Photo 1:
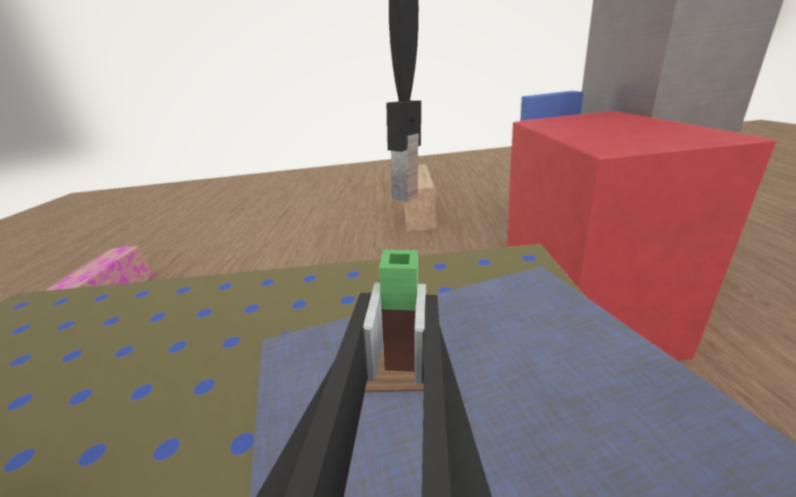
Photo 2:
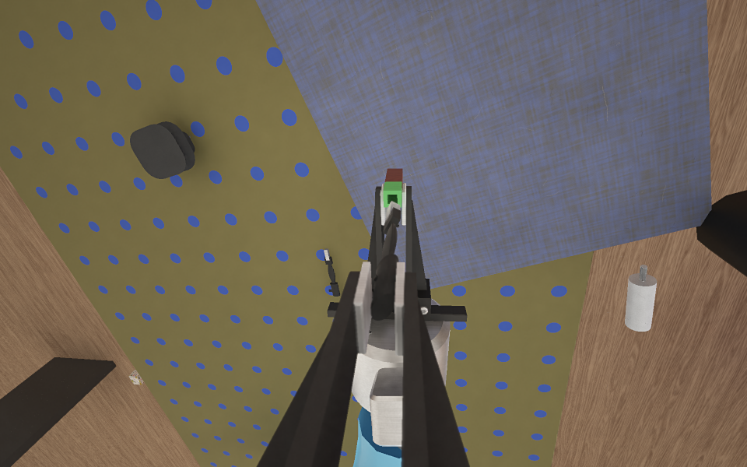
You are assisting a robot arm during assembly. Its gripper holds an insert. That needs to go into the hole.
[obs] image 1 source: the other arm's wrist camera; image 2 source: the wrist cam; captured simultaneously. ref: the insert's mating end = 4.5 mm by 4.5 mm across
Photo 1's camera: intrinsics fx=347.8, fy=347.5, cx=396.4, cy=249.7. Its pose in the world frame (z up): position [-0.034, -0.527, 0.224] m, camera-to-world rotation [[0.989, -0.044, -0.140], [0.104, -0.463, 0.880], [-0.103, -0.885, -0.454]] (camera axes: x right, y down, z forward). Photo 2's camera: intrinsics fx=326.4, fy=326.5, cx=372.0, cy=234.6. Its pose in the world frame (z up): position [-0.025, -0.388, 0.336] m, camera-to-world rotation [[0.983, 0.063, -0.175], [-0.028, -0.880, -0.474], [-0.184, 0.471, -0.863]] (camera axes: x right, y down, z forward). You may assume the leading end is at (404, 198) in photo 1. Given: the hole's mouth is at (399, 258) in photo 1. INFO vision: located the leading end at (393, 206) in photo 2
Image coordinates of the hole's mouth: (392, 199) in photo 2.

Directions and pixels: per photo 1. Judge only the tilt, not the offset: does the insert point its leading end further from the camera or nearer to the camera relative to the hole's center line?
Nearer
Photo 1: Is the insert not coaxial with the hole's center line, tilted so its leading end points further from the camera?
No
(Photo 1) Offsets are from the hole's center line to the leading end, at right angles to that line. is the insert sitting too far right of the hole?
yes
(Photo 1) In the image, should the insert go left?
Yes
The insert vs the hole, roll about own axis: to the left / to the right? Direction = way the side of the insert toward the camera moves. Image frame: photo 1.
Left
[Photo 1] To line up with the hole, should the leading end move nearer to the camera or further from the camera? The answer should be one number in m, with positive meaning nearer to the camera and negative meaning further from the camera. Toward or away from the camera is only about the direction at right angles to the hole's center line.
0.0025
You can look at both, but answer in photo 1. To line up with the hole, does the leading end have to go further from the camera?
No
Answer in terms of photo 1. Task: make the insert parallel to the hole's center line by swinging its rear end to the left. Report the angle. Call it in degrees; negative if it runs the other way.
0.5
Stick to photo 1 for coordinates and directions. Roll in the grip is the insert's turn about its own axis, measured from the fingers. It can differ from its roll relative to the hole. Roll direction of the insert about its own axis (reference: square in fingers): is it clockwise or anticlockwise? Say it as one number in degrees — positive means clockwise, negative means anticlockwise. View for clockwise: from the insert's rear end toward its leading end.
28.3
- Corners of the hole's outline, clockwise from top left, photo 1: (390, 253), (409, 254), (408, 264), (388, 263)
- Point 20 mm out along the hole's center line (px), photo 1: (397, 182)
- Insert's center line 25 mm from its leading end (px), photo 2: (391, 230)
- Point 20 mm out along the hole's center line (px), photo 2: (390, 216)
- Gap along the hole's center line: 0.0153 m
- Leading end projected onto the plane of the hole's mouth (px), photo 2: (395, 194)
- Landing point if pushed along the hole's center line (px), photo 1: (405, 253)
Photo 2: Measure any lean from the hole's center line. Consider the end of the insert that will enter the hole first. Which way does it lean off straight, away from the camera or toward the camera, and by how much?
Away from the camera, 2.6°
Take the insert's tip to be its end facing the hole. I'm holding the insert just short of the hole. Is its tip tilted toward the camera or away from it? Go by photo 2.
Away from the camera.
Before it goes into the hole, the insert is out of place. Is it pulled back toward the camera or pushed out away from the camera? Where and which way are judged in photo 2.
Pulled back
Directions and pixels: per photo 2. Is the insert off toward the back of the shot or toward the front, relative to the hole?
Toward the front
